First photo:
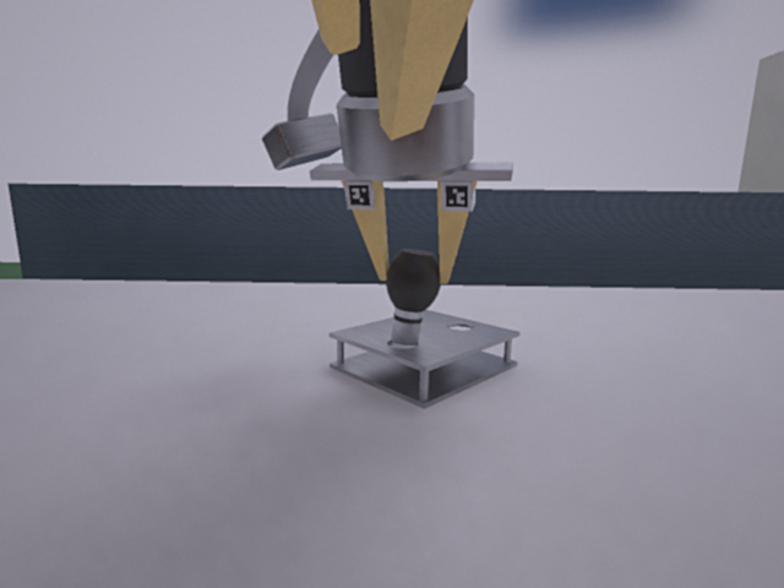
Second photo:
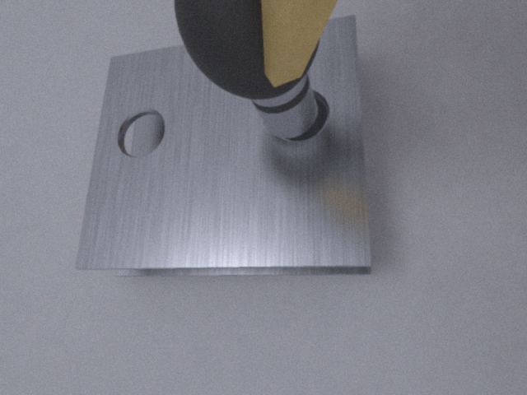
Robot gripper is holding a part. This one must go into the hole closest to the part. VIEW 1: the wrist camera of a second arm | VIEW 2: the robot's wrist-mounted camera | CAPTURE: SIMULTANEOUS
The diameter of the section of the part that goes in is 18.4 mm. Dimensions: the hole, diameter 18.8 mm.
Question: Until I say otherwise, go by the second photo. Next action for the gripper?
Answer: Tilt the part's upper end 7 deg towards the camera, pivoting on its leading end. Shift the part 2.7 mm right. Then push it straight in.
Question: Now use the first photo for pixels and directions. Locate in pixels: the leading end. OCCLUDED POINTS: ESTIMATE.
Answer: (404, 340)
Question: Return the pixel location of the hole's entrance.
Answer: (402, 343)
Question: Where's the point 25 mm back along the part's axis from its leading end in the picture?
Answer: (410, 303)
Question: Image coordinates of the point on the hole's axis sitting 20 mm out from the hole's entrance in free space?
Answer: (403, 313)
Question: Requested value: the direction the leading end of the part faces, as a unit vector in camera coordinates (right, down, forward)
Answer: [-0.14, 0.96, 0.24]
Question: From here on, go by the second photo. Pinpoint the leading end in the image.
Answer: (291, 115)
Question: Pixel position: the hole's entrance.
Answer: (299, 114)
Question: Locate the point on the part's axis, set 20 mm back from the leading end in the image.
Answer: (273, 75)
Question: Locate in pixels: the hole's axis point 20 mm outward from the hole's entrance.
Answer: (287, 80)
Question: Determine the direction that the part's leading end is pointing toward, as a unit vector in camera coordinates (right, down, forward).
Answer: [0.31, 0.40, 0.86]
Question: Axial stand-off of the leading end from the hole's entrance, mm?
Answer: 1.3 mm
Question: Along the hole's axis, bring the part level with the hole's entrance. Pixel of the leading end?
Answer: (291, 117)
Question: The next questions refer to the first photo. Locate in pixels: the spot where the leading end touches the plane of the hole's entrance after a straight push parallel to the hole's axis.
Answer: (404, 342)
